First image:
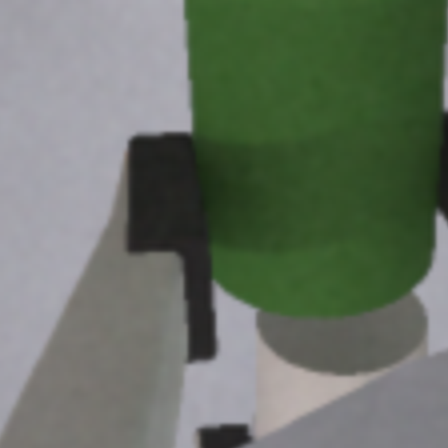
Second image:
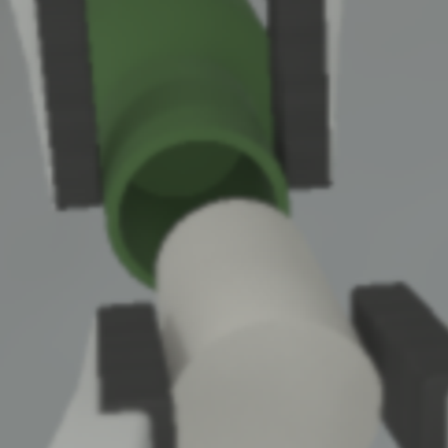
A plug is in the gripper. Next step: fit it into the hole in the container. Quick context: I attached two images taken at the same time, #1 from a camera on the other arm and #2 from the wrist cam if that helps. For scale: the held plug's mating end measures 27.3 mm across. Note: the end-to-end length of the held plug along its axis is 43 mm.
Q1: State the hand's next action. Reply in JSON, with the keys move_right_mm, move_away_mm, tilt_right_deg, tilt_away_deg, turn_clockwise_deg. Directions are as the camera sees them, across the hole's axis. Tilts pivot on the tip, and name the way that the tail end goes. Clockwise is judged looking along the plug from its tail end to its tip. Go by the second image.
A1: {"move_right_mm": -3.3, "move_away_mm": -4.1, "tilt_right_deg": 0, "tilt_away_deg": 0, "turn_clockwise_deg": 0}
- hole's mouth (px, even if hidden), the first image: (317, 244)
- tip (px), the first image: (341, 318)
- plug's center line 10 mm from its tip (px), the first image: (340, 368)
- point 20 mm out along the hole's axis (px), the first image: (317, 353)
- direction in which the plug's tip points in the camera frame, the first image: [-0.05, -0.84, -0.54]
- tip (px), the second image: (233, 272)
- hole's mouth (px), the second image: (198, 216)
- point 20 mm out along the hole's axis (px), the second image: (211, 266)
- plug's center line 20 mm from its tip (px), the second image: (251, 331)
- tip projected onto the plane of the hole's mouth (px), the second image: (222, 231)
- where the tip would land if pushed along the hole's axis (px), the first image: (341, 228)
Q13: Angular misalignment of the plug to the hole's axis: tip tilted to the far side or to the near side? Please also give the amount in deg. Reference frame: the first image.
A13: 0°
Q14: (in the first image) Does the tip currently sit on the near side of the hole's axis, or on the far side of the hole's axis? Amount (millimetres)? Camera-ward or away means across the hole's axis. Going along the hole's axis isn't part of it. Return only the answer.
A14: 3.9 mm to the far side
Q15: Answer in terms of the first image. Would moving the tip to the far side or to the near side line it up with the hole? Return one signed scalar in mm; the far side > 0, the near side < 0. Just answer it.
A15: -3.9
